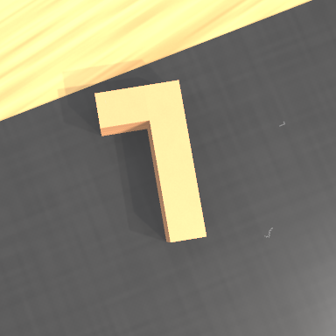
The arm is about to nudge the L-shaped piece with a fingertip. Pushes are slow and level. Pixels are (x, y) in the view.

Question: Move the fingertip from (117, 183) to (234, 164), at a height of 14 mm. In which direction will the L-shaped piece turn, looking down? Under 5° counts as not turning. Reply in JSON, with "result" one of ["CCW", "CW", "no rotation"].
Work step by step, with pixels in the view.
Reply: In the view, it goes mostly right.
The center of mass is at (160, 150).
The push's line passes below the center of mass.
Pushing right, below the center of mass, turns it counterclockwise.
Answer: {"result": "CCW"}
